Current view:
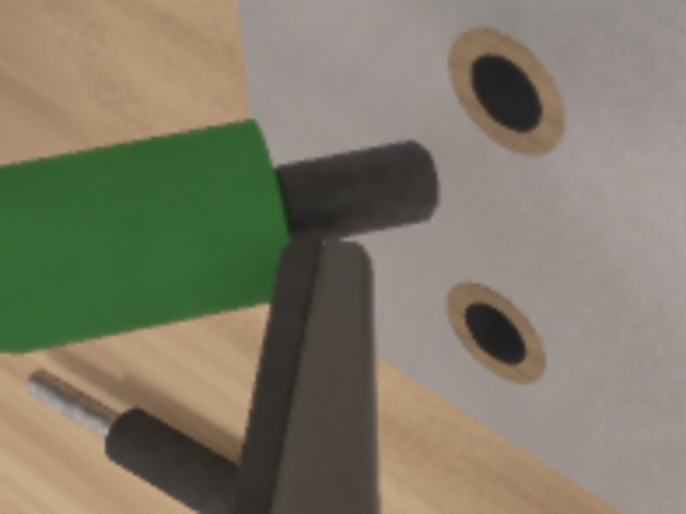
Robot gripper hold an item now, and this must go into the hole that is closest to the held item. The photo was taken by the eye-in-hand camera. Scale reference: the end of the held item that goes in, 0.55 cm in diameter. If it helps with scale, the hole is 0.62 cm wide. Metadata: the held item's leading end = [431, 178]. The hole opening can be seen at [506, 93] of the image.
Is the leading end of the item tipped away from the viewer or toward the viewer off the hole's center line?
toward

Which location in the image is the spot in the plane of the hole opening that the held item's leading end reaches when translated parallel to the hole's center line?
[501, 116]

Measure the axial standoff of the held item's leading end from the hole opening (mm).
7.6 mm

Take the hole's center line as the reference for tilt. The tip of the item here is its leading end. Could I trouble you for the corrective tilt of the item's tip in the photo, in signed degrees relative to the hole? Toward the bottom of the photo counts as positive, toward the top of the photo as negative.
-29.5°

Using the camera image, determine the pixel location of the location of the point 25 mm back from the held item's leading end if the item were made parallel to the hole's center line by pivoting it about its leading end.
[172, 408]

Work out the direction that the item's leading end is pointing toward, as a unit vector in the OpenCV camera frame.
[0.96, -0.22, 0.16]

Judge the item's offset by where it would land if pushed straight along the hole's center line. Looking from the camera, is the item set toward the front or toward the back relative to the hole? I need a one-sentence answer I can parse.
It is set toward the back.

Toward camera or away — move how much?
2.1 mm toward the camera.
